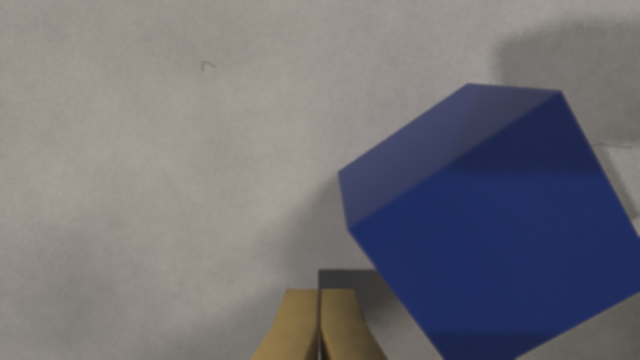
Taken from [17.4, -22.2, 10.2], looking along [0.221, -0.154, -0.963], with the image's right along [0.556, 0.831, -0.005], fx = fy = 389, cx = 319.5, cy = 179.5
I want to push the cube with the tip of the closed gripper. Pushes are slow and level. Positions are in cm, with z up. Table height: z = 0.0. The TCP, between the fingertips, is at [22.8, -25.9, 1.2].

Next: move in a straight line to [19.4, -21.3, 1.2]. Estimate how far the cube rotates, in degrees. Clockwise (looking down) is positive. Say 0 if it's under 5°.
37

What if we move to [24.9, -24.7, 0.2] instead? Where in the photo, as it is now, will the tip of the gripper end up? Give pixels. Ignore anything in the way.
[391, 336]
